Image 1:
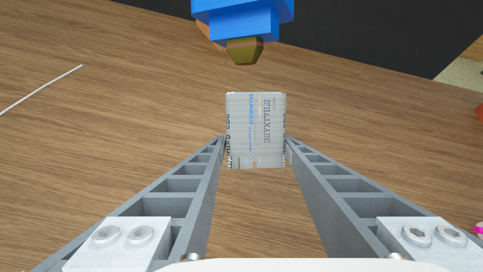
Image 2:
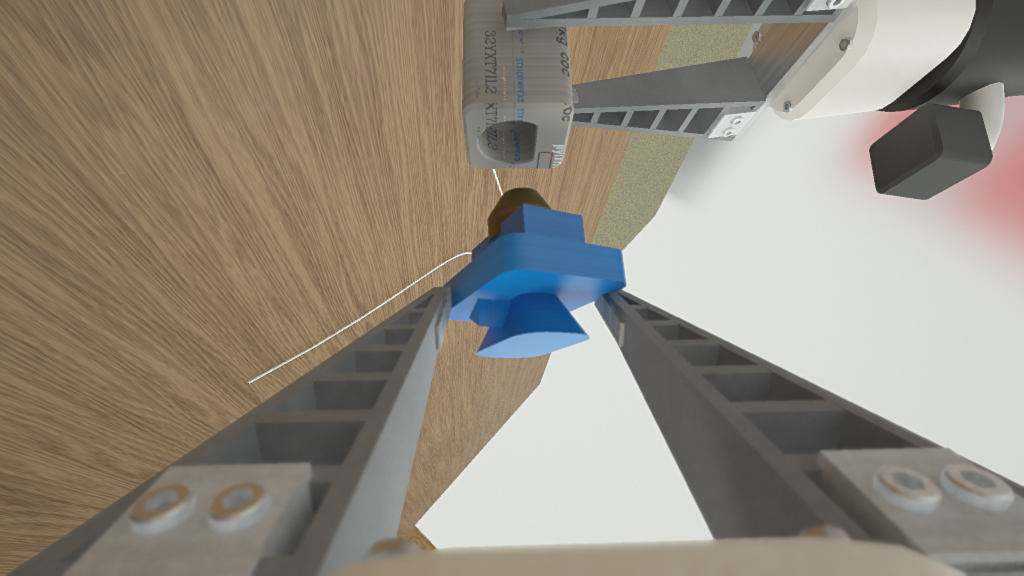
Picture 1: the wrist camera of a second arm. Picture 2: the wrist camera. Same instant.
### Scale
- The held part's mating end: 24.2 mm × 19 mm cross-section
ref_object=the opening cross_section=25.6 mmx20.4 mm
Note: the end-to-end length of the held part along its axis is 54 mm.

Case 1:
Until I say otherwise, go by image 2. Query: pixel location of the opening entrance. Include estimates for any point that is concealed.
[513, 144]
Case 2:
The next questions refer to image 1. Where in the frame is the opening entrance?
[250, 93]
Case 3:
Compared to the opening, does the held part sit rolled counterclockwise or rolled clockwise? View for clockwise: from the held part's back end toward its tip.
clockwise
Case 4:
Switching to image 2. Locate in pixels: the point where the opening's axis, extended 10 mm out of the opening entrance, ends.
[514, 168]
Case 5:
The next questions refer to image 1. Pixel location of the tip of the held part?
[245, 63]
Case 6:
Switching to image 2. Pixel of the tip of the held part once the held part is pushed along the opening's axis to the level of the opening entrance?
[519, 149]
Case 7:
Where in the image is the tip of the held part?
[520, 197]
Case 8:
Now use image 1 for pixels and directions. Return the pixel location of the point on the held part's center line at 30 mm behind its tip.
[244, 15]
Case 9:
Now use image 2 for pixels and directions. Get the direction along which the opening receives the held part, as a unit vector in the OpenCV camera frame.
[-0.02, -0.95, 0.31]
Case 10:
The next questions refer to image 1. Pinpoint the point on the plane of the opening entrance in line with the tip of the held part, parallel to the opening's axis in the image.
[245, 93]
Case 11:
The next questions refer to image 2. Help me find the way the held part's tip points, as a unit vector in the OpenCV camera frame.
[-0.05, -0.95, 0.30]
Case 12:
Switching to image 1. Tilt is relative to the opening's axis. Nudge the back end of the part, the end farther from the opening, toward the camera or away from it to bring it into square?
Away from it
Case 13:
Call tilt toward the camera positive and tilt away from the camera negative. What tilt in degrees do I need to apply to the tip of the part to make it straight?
+2°
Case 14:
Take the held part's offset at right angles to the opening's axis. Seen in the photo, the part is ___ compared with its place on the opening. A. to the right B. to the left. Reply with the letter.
B
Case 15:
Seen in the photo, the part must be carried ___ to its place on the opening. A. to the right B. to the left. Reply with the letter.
A
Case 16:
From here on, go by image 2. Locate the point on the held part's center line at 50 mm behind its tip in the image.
[529, 334]
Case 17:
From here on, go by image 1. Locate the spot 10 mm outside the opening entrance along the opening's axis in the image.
[250, 78]
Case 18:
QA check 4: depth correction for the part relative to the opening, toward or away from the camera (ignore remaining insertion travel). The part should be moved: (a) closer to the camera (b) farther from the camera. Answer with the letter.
b
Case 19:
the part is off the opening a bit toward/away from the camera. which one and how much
toward, 2.5 mm
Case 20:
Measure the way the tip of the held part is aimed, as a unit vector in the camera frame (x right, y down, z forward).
[0.02, 0.99, 0.16]
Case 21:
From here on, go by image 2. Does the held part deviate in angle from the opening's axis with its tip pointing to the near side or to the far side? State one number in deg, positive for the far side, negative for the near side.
-1
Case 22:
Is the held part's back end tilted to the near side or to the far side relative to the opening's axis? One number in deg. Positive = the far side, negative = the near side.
1
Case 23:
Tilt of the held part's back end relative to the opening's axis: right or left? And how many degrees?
right, 2°
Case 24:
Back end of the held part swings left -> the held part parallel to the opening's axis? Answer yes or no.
yes
